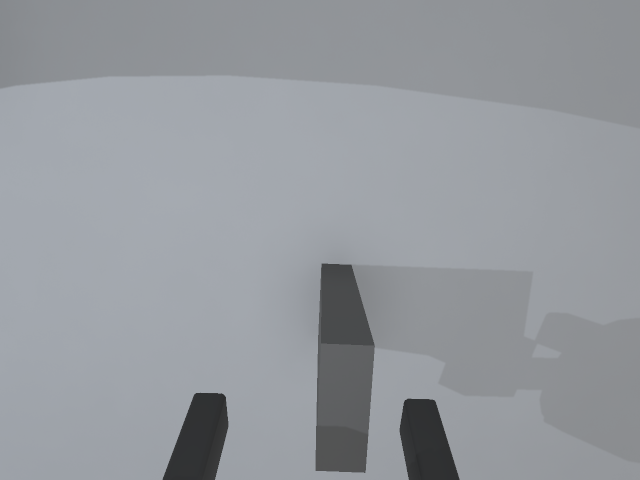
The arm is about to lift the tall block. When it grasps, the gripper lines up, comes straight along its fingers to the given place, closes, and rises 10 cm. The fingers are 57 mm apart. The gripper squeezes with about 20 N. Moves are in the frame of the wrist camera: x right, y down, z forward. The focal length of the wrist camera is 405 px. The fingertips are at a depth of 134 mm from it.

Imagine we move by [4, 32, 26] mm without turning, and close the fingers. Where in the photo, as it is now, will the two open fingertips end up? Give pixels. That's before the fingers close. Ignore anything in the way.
[253, 461] and [397, 466]

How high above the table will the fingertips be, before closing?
74 mm

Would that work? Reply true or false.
false

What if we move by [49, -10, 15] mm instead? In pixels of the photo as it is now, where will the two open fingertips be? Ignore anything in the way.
[370, 364] and [525, 368]

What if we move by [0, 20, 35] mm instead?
[247, 421] and [384, 425]
